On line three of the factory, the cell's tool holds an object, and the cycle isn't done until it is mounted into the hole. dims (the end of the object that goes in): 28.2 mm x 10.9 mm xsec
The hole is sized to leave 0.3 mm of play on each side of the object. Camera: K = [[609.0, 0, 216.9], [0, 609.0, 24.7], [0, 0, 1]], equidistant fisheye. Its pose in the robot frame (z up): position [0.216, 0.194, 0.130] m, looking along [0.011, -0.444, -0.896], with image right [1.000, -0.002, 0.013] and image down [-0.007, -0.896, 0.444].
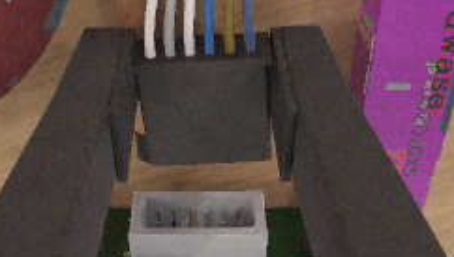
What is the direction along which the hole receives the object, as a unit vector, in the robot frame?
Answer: [0.00, -1.00, 0.00]

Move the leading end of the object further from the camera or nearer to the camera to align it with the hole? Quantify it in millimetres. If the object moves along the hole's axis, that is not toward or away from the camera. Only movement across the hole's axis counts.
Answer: nearer, 0.4 mm

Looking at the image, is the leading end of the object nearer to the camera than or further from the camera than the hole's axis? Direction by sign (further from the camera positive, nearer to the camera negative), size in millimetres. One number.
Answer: +0.4

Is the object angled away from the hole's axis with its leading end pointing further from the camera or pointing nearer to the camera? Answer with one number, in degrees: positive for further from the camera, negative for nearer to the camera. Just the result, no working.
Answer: 0

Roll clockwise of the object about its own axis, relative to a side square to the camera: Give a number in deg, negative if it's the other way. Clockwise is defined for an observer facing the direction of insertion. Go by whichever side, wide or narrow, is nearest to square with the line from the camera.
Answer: +5

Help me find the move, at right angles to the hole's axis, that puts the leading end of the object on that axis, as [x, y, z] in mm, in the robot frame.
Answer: [-3.6, 0.0, 0.5]

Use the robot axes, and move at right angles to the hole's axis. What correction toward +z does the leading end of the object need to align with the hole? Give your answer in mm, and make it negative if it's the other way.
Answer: +0.5

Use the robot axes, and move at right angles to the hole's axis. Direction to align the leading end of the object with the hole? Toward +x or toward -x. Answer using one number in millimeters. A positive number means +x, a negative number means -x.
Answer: -3.6

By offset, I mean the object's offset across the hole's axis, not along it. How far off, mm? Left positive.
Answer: -3.6 mm

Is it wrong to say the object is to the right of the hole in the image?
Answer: No

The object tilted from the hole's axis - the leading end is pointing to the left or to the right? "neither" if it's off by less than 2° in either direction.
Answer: right

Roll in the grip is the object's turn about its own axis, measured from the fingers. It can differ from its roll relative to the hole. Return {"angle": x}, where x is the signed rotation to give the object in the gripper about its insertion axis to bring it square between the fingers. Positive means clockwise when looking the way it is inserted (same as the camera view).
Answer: {"angle": -2}

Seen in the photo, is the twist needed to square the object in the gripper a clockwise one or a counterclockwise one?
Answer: It's a counterclockwise twist.

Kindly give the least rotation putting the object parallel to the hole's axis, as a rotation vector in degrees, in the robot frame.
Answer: [0, 0, -5]
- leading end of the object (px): (211, 150)
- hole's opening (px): (198, 212)
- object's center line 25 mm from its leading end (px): (201, 59)
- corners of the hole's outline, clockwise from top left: (144, 197), (252, 196), (255, 227), (140, 227)
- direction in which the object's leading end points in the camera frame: [0.08, 0.89, 0.44]
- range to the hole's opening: 15.8 cm
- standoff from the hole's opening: 20.0 mm
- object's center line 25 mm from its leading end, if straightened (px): (210, 58)
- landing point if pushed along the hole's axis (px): (212, 210)
